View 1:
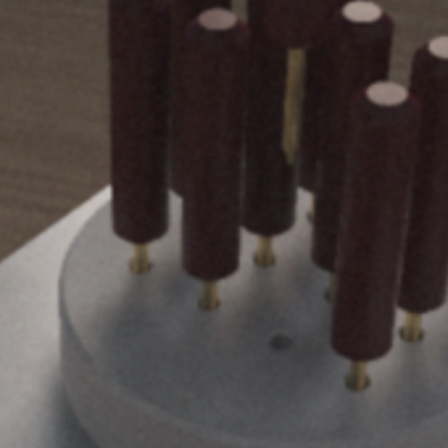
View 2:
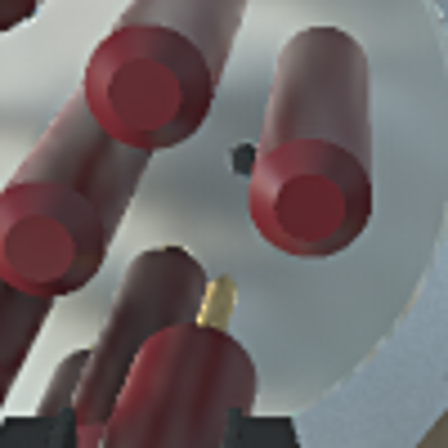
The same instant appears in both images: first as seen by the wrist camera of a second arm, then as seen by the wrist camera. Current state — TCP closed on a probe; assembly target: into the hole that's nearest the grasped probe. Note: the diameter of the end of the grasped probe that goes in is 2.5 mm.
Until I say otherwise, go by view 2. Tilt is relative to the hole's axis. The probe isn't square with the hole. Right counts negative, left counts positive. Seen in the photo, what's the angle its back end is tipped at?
1.6°
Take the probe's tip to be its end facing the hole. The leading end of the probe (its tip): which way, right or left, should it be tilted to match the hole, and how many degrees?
Left, 1.6°
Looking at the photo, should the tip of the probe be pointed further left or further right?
It should be pointed further left.
